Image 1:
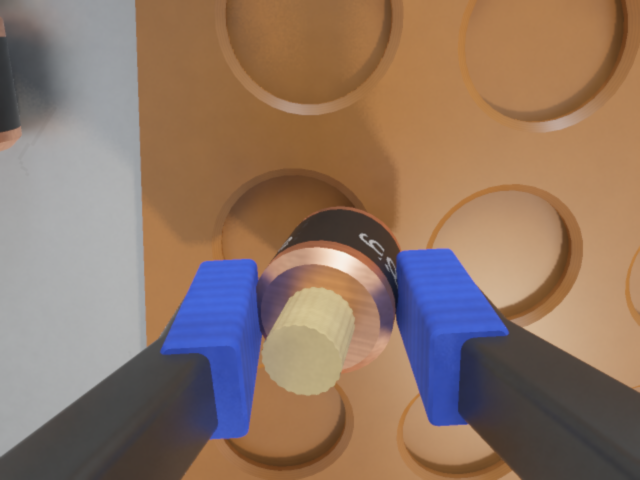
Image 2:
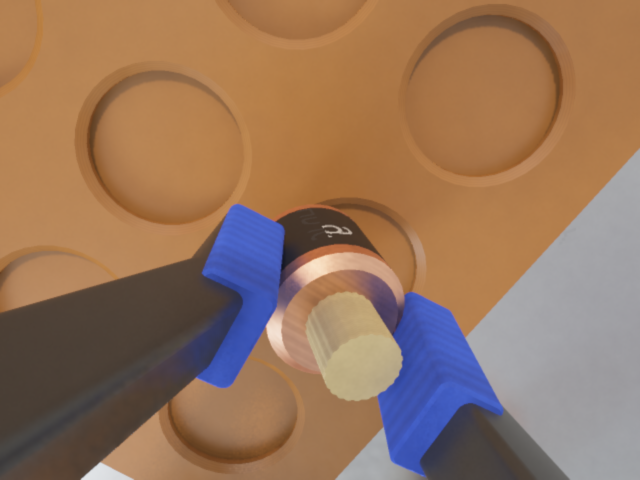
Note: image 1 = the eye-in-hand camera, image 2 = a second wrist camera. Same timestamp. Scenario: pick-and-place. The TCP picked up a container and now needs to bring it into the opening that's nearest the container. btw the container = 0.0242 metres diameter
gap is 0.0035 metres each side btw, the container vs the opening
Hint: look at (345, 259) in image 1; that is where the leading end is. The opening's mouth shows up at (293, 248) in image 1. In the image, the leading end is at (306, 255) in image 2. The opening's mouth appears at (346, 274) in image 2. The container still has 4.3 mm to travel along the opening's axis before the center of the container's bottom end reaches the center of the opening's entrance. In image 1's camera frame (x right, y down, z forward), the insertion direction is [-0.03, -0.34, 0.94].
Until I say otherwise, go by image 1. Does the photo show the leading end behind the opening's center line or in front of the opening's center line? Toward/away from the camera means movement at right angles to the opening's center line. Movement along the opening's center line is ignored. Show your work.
Image 1: leading end at (345, 259), opening at (293, 248)
Image 2: leading end at (306, 255), opening at (346, 274)
Let g be the gap along the axis, d the offset away from image 1's camera, and s the offset to the right in image 1
s ≈ 10.6 mm
In image 1 it looks 1.6 mm out along the axis: 0.36 g + 0.93 d - 0.12 s = 1.6
In image 2 it looks -5.3 mm out along the axis: 0.41 g - 0.72 d - 0.56 s = -5.3
Solving: g = 4.2 mm, d = 1.5 mm
So: Behind

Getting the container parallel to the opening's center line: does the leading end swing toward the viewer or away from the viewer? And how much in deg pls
Away, 1°

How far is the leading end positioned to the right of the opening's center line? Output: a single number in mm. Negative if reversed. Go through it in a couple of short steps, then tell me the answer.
Leading end at (345, 259), opening at (293, 248)
Gap along the axis ≈ 4.3 mm
Pushed straight in, it lands at (344, 251)
Its miss has a component of 49.7 px to the right
Scale that way ≈ 4.68 px/mm
Offset = 49.7 / 4.68 = 10.6 mm
So: +10.6

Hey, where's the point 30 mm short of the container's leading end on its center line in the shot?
(312, 335)

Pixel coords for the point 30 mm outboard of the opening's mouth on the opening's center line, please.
(290, 315)

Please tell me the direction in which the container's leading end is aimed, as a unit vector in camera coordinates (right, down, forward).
[0.22, -0.37, 0.90]

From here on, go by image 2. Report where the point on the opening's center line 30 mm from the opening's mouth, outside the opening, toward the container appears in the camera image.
(359, 347)

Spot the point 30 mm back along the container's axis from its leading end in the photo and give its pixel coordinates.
(349, 340)

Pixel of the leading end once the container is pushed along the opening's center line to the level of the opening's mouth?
(306, 248)
